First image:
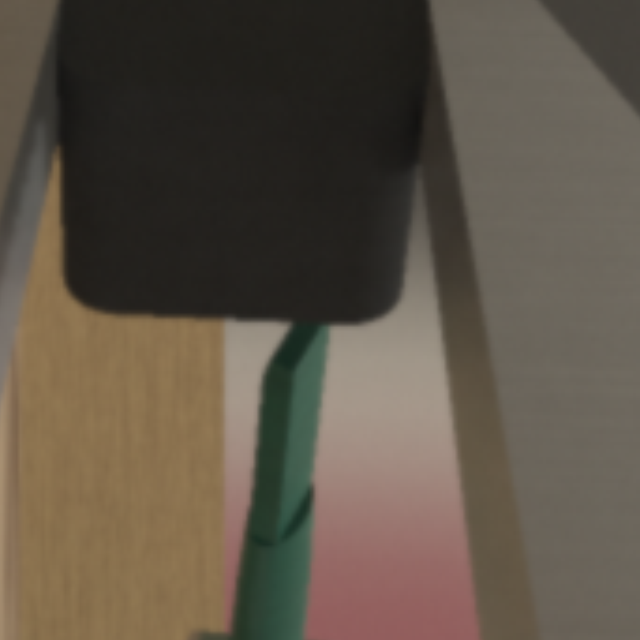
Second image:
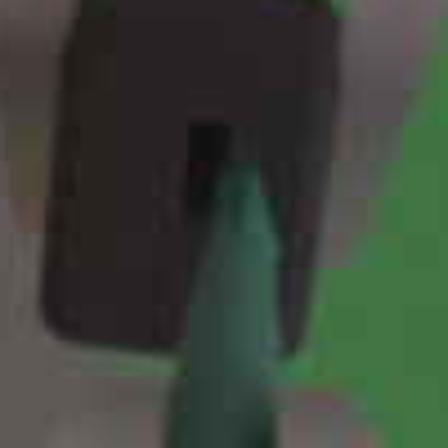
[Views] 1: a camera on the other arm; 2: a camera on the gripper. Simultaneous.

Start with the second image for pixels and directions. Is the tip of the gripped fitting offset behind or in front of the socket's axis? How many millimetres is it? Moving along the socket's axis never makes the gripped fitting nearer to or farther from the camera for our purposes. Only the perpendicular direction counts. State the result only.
in front, 1 mm
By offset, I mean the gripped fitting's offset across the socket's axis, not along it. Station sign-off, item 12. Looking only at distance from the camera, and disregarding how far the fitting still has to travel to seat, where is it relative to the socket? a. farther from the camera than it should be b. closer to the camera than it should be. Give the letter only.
b
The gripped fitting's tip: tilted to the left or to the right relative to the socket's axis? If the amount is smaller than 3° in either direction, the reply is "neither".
neither
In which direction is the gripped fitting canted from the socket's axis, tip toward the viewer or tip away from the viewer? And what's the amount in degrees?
0°
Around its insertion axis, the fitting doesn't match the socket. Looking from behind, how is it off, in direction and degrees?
Counter-clockwise by 24°
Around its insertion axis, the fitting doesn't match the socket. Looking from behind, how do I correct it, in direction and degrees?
Clockwise by 24°
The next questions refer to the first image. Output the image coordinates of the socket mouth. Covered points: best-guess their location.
(252, 218)
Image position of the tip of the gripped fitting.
(297, 339)
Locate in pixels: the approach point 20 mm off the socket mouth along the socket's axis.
(241, 428)
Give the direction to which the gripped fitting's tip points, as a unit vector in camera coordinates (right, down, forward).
[0.06, -0.80, -0.60]
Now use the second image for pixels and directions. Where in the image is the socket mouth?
(204, 171)
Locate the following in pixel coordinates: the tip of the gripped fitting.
(249, 205)
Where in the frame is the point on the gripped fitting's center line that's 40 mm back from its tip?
(223, 427)
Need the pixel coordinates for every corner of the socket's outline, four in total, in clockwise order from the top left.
(187, 120), (231, 126), (219, 221), (176, 215)
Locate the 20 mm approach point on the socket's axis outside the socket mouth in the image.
(193, 258)
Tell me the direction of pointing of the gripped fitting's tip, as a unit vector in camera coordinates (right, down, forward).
[0.04, -0.39, 0.92]
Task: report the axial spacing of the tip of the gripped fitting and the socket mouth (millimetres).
10 mm
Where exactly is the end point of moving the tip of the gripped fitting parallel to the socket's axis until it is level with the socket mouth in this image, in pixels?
(252, 165)
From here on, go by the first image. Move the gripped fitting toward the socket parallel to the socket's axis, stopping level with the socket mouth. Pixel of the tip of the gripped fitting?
(305, 230)
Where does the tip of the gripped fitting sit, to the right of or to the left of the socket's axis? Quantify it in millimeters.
right, 3 mm
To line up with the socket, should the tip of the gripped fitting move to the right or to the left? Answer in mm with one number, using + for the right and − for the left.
-3
